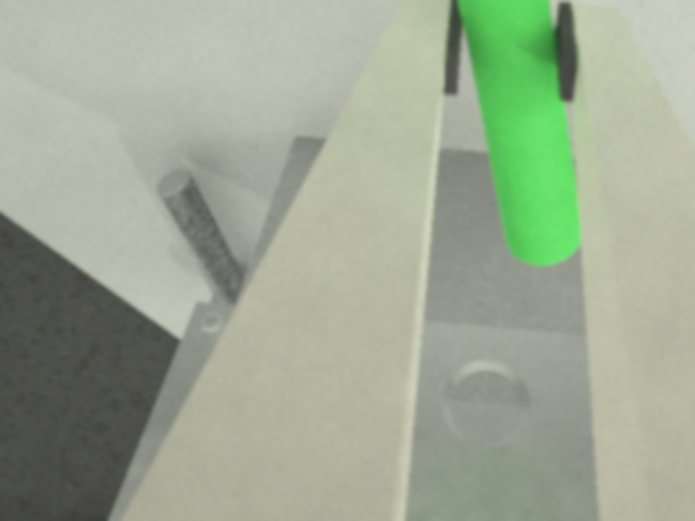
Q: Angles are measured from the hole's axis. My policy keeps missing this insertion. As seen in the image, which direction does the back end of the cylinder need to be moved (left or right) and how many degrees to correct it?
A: Right, 12 degrees

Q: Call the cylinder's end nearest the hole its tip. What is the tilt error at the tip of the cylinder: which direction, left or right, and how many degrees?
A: Right, 12°

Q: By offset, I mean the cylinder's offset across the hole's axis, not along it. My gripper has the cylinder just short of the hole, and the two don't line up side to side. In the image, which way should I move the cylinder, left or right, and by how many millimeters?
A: Left, 8 mm

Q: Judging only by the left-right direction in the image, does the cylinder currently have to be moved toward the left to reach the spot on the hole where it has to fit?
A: Yes

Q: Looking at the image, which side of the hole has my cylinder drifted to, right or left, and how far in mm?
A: Right, 8 mm

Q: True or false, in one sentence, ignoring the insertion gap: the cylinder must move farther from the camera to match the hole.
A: False, it must not move farther from the camera.

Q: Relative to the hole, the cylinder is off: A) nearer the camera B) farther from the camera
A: B

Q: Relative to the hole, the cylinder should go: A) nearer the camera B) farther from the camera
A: A
